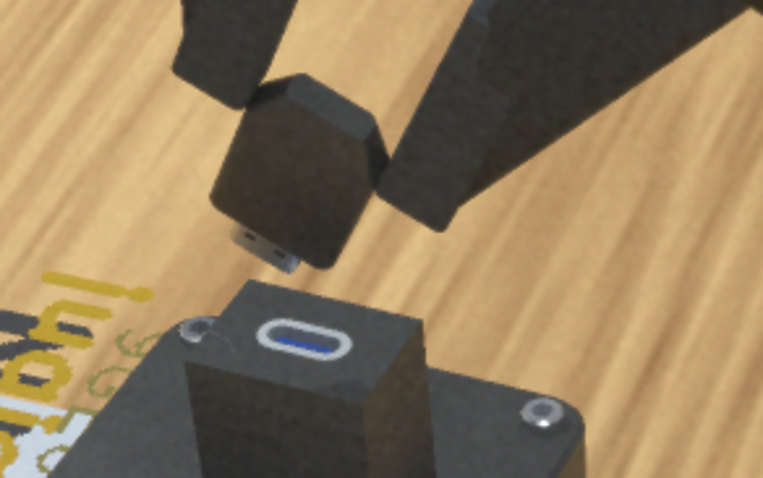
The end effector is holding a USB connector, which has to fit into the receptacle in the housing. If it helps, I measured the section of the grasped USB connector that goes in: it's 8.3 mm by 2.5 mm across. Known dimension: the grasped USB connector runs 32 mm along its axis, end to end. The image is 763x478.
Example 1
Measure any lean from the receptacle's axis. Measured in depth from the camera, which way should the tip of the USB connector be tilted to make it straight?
Toward the camera
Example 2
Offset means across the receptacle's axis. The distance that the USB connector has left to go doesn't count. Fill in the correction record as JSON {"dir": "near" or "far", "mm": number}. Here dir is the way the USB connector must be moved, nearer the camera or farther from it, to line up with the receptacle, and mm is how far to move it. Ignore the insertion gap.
{"dir": "near", "mm": 2}
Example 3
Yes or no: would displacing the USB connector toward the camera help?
Yes
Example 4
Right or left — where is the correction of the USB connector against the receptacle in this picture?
Right
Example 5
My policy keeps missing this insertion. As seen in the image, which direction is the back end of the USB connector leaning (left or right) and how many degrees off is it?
Right, 16 degrees
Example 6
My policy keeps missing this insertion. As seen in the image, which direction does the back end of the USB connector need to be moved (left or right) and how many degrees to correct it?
Left, 16 degrees
